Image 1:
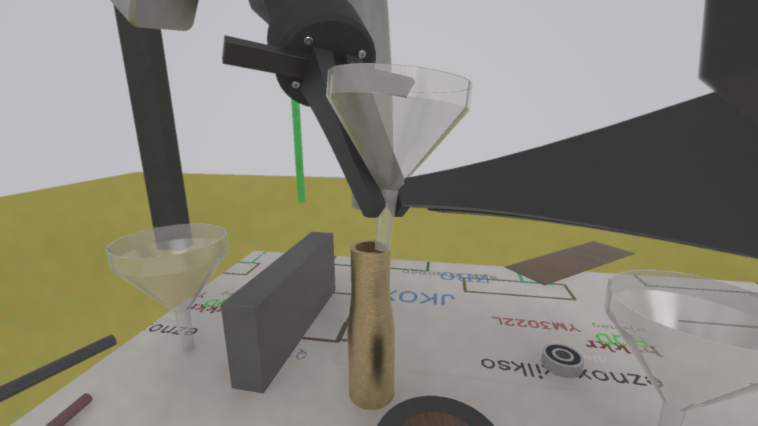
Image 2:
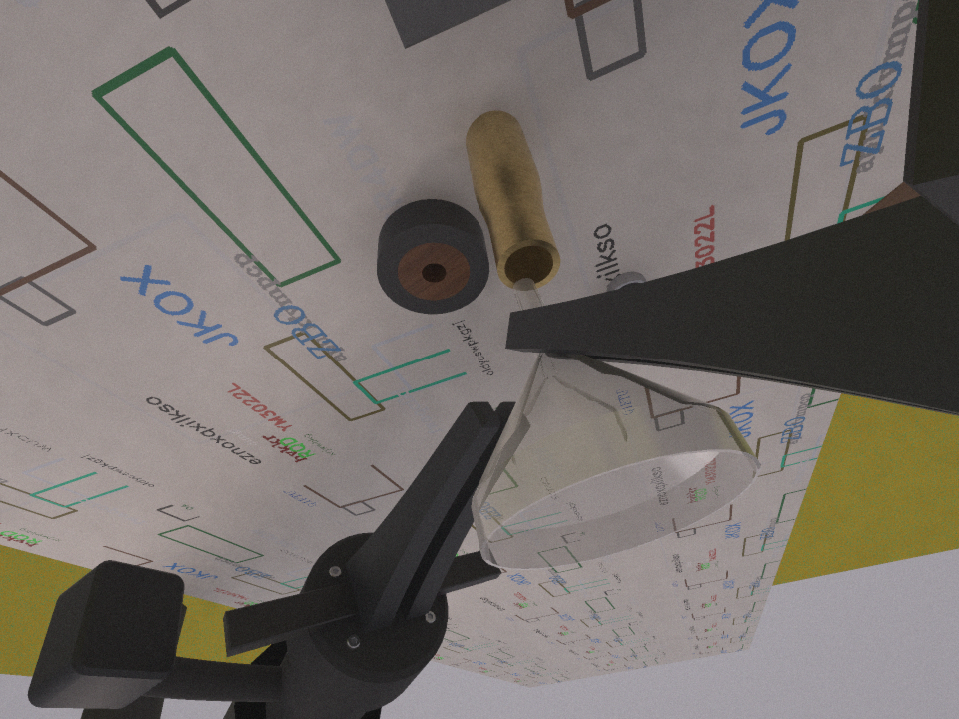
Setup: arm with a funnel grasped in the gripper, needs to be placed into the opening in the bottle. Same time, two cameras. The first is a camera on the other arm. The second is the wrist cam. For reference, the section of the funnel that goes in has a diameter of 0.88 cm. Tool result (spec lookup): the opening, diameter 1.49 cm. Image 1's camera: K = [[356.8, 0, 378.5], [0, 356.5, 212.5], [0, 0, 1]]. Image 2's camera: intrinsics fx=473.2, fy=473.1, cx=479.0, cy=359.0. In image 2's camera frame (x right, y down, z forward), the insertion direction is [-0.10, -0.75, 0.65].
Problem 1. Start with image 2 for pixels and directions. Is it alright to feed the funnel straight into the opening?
Not yet. Swing the funnel's rear end 5.5° to the left and 4.6° toward the viewer, pivoting on its tip. Move the funnel 3.1 mm to the right and 6.8 mm toward the viewer. Then guide it straight in.
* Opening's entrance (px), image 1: [370, 246]
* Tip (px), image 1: [382, 249]
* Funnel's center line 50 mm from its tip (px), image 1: [393, 141]
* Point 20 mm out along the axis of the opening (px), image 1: [369, 206]
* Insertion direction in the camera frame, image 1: [0.00, 0.96, 0.26]
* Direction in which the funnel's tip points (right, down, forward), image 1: [-0.10, 0.98, 0.19]
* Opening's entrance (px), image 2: [529, 266]
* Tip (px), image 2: [523, 286]
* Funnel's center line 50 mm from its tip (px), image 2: [578, 421]
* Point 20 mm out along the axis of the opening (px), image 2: [541, 311]
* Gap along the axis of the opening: 0.6 mm
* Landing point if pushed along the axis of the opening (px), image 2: [523, 285]
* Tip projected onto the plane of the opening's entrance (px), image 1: [382, 250]

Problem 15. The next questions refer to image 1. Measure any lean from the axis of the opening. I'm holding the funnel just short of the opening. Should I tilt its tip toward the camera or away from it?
Away from the camera.

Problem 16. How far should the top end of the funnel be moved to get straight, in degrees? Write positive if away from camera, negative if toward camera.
-4.0°
